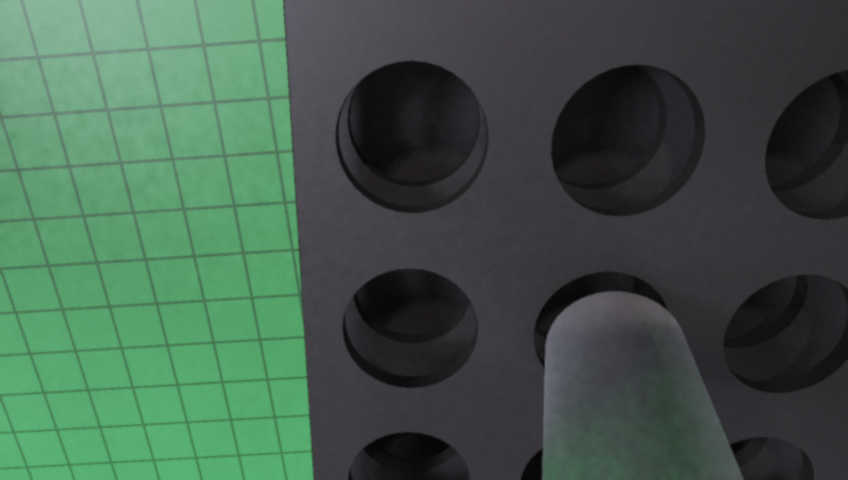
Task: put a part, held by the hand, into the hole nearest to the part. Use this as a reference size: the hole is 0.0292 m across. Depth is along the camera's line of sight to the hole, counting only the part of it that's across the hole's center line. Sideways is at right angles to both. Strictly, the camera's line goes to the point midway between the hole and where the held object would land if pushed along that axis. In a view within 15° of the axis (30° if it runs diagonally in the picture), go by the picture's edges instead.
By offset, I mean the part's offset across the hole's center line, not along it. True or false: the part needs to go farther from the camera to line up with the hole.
False

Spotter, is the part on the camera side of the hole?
No

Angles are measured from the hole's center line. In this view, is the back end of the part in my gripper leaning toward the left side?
Yes

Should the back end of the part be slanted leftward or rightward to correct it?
It should be slanted rightward.

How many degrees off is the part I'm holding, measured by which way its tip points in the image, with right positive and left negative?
9°

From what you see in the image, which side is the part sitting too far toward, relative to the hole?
The right

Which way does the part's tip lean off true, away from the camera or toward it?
Away

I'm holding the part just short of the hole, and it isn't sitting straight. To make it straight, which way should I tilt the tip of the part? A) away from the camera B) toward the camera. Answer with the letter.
B

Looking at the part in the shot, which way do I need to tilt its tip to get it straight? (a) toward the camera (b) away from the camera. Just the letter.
a
